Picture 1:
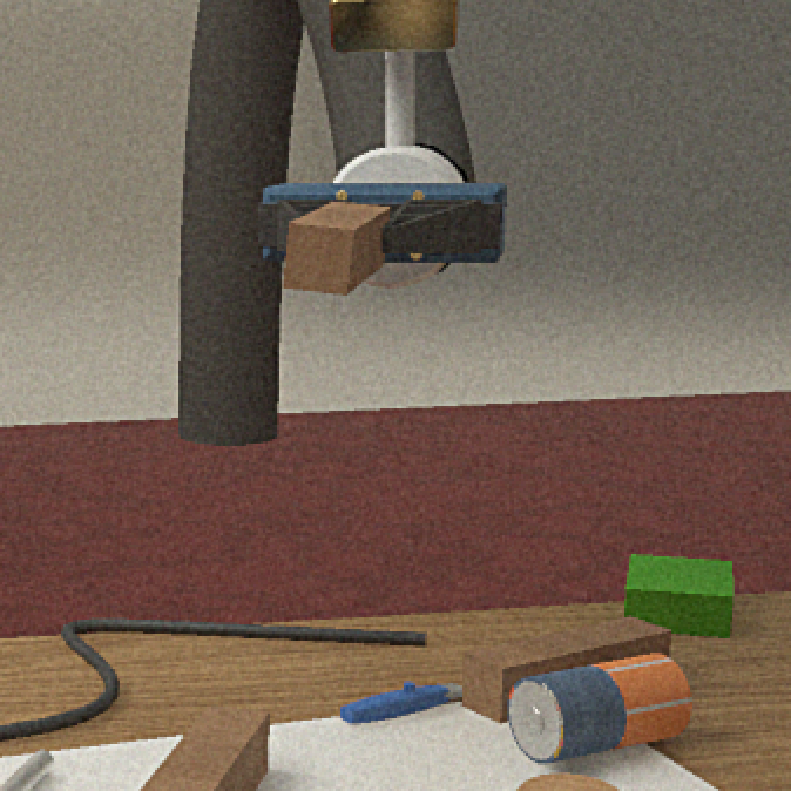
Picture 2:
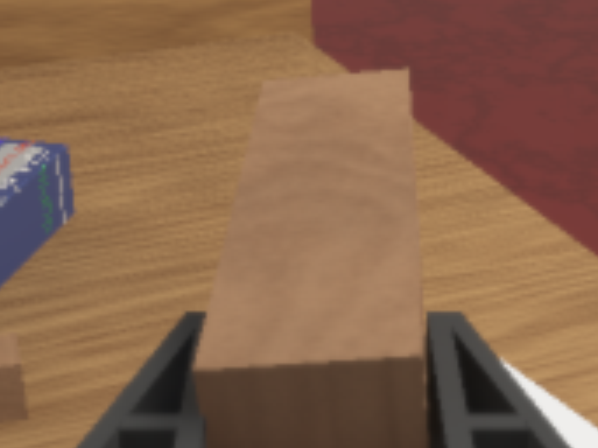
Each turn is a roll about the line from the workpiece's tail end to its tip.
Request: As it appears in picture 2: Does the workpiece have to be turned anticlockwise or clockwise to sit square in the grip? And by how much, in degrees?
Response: clockwise, 6°

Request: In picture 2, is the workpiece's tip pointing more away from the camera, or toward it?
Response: away

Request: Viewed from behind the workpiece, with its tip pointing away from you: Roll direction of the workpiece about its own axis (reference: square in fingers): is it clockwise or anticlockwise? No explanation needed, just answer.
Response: anticlockwise
